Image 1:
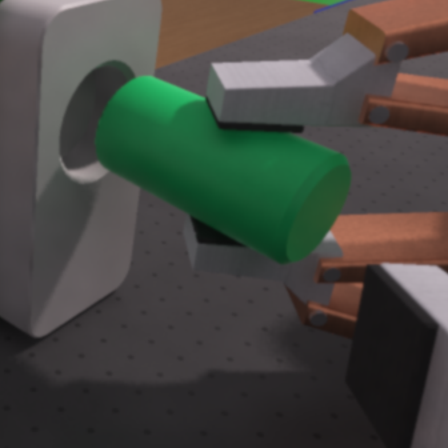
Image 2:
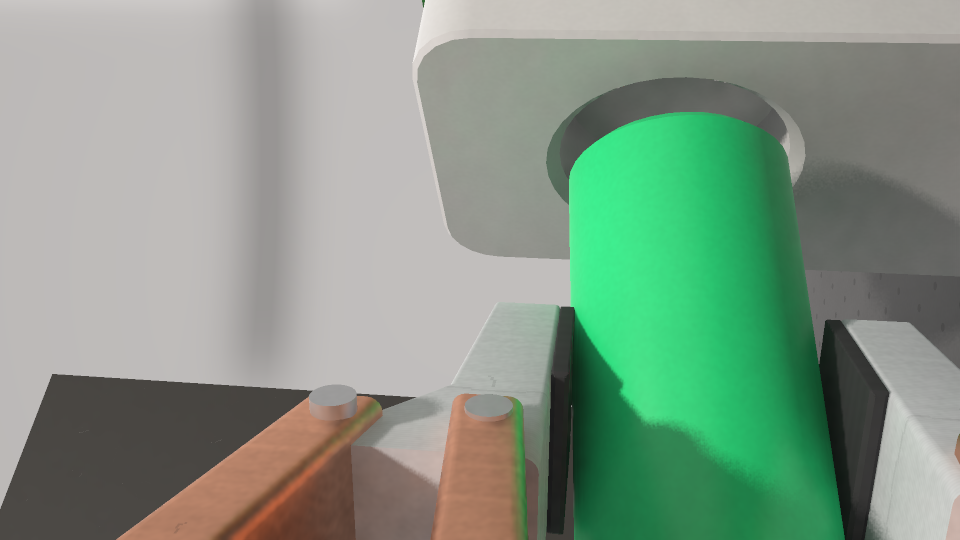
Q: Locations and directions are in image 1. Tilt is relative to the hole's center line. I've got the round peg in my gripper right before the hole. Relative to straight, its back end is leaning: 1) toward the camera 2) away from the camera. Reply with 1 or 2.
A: 1
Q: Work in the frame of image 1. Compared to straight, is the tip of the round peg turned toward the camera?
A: No
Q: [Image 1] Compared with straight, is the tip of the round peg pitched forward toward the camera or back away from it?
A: The tip is pitched back away from the camera.
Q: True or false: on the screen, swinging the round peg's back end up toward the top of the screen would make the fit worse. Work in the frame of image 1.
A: False
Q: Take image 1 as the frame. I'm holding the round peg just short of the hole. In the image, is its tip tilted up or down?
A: Up
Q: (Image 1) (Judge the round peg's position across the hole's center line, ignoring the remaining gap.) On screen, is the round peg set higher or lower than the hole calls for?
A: higher
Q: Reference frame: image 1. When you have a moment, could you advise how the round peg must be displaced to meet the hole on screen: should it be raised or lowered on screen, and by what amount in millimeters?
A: Lowered, 2.8 mm
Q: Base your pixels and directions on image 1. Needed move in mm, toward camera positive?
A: 5.5 mm
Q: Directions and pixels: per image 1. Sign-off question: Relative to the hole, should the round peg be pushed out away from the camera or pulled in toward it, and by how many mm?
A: In toward the camera, 5.5 mm
